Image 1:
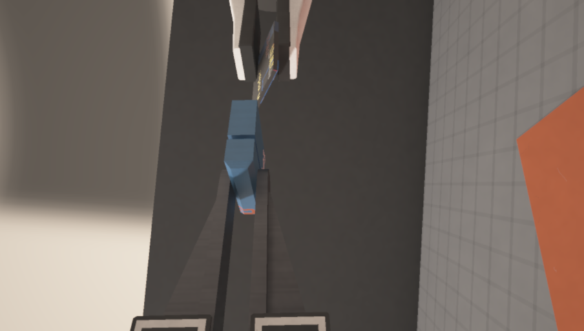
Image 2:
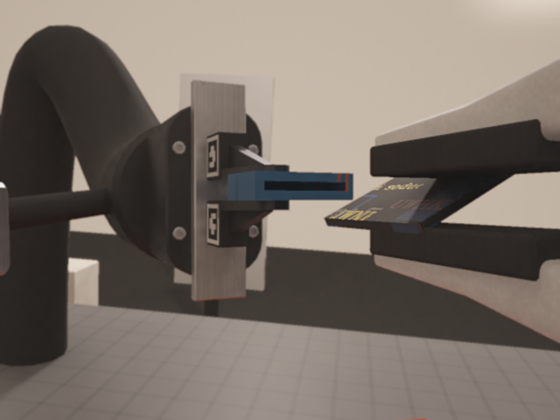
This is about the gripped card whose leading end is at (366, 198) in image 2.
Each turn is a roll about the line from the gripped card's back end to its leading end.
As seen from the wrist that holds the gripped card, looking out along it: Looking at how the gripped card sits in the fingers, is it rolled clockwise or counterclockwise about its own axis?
Counterclockwise
